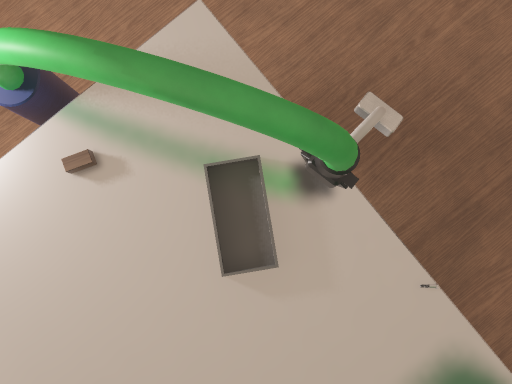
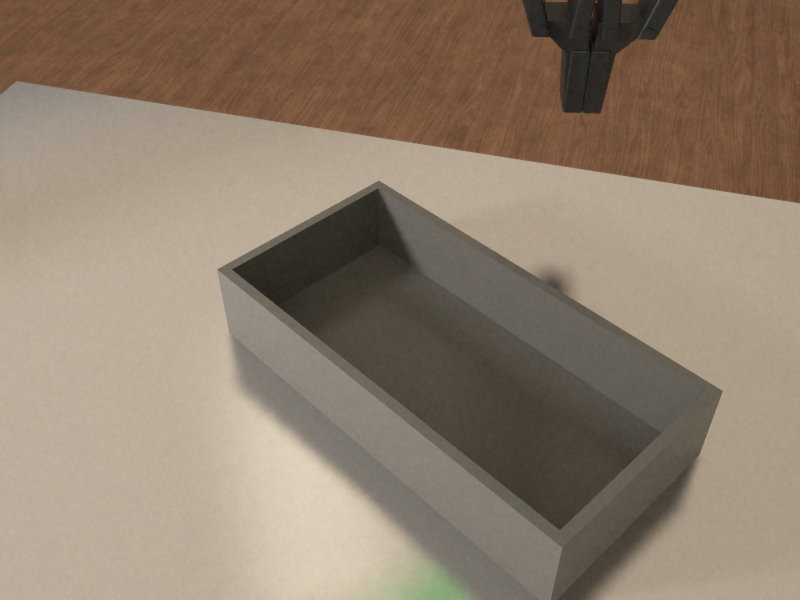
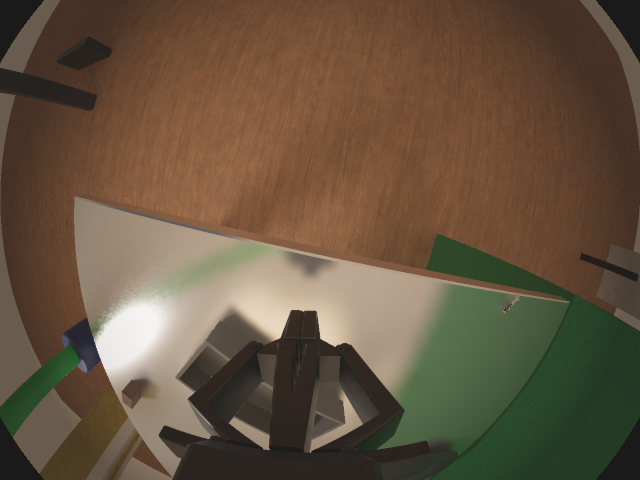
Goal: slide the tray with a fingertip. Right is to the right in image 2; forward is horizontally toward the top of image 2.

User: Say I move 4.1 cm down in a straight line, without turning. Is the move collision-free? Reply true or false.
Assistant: true
